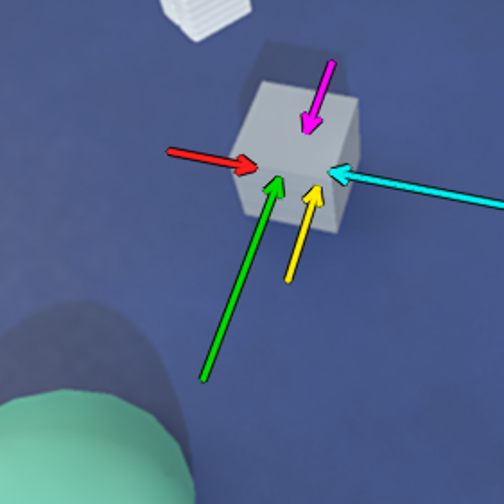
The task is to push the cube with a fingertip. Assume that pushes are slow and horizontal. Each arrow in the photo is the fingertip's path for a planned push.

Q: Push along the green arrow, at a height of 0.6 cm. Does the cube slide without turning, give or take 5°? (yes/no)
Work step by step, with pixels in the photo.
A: The push goes from (203, 379) to (278, 179).
In the photo, it goes mostly up.
The center of mass is at (300, 158). Projected to the push's height, it's at (302, 172).
The push's line passes left of the center of mass.
Pushing up, left of the center of mass, turns it clockwise.
Answer: no
